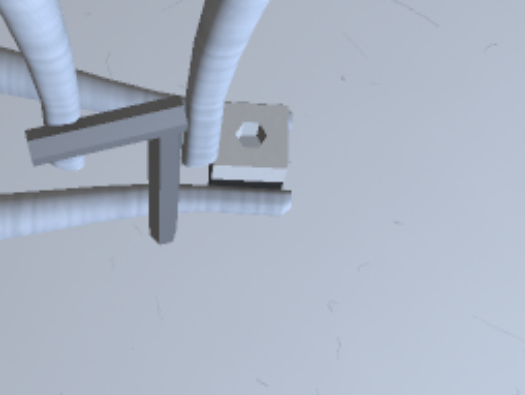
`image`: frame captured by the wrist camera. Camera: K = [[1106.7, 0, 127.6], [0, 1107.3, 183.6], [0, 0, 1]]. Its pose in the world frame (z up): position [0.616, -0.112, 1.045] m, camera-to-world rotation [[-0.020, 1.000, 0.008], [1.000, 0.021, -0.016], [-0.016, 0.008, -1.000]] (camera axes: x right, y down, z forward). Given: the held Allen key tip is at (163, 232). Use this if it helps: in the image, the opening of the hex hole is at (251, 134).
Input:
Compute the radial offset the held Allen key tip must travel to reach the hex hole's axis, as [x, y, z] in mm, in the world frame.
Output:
[-19.6, 17.2, -7.6]
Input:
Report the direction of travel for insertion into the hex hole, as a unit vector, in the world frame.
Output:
[0.37, 0.01, -0.93]
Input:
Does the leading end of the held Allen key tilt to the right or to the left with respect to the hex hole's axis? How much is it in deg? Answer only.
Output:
0°
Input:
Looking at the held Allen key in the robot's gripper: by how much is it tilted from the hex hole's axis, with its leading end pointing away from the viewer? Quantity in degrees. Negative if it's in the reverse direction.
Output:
+2
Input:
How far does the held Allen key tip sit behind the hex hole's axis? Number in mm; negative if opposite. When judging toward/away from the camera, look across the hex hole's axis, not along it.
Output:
-23.1
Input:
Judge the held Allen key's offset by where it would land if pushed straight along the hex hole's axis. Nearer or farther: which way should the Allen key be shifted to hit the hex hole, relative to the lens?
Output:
Farther
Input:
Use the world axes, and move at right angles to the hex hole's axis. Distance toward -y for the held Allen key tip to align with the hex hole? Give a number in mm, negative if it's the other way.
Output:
-17.2
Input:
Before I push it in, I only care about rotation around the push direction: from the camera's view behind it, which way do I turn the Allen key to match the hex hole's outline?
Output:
Clockwise
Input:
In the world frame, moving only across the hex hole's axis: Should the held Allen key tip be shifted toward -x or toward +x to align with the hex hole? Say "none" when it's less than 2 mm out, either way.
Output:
-x
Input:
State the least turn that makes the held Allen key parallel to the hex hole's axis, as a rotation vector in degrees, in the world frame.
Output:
[0, -2, 0]
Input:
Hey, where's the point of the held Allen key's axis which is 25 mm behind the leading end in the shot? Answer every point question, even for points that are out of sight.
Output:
(163, 189)
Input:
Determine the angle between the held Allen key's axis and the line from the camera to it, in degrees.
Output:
17
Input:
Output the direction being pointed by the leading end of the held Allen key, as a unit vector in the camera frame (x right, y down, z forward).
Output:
[0.02, 0.33, 0.94]
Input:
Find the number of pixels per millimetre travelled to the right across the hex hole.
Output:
5.1
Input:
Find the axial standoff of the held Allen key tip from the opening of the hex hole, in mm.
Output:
0.8
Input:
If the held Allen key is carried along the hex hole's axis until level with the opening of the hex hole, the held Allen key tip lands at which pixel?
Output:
(163, 233)
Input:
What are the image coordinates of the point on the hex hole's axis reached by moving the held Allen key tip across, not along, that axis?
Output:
(251, 133)
